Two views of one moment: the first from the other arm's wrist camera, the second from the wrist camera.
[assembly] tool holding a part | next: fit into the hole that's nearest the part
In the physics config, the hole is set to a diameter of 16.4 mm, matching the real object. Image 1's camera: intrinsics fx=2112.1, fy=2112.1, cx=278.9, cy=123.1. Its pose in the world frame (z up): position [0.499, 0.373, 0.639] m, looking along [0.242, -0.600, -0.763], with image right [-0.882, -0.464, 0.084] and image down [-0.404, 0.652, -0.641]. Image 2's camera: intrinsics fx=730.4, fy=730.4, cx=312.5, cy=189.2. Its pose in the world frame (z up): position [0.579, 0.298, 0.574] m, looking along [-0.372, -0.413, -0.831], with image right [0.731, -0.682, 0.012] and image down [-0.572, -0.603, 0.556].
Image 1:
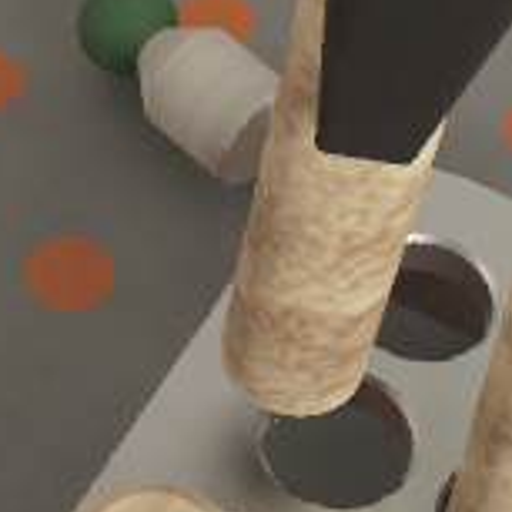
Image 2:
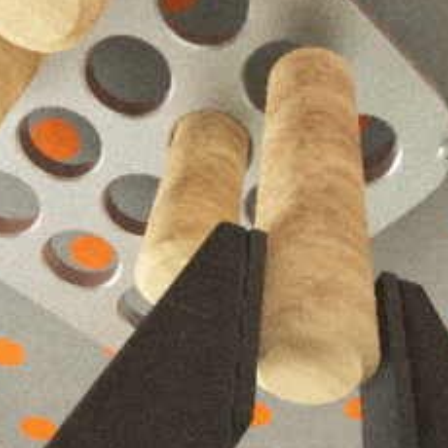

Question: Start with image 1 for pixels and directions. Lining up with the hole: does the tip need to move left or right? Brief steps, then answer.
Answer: Tip at (289, 364), hole at (337, 436)
Gap along the axis ≈ 8.6 mm
Pushed straight in, it lands at (282, 408)
Its miss has a component of 58.7 px left
Scale that way ≈ 9.36 px/mm
Offset = 58.7 / 9.36 = 6.3 mm
Answer: right

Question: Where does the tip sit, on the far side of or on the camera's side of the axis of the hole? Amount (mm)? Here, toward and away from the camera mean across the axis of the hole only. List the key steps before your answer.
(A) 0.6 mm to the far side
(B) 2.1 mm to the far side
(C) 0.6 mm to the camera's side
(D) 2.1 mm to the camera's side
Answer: Image 1: tip at (289, 364), hole at (337, 436)
Image 2: tip at (311, 81), hole at (285, 83)
Let g be the gap along the axis, d the offset away from image 1's camera, and s the offset to the right in image 1
s ≈ -6.3 mm
In image 1 it looks 6.3 mm out along the axis: 0.53 g + 0.85 d + 0.02 s = 6.3
In image 2 it looks 4.6 mm across the axis (right is positive): 0.91 d - 0.42 s = 4.6
Solving: g = 8.7 mm, d = 2.1 mm
Answer: B

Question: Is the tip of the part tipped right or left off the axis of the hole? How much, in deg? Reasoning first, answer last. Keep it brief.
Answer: Tip at (289, 364)
30 mm back along its center line: (339, 185)
If it were straight, that would be at (318, 186)
The difference has a component of 20.3 px right
At about 10.7 px/mm, that's 20.3 / 10.7 = 1.9 mm
Its tail end leans asin(1.9 / 30) = 4° that way, so its tip points left
Answer: left, 4°

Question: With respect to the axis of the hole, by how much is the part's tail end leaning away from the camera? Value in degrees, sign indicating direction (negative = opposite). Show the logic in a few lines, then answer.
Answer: If it were straight, the part would be seen about 34° from end-on
It's seen about 35° from end-on
Its tail end leans 35 - 34 = 1° away from the camera, so its tip points towards the camera
Answer: 1

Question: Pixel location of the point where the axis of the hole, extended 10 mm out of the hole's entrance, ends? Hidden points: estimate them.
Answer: (347, 384)

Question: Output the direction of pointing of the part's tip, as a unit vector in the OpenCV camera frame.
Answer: [-0.15, 0.64, 0.75]

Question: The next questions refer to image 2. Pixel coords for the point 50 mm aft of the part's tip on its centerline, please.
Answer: (311, 279)

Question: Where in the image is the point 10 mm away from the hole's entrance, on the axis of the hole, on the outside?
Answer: (284, 107)

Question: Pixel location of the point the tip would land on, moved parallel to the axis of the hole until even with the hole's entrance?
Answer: (311, 61)

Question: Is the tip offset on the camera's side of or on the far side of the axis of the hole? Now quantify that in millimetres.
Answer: camera's side, 4.6 mm

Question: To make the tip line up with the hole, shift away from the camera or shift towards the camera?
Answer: away
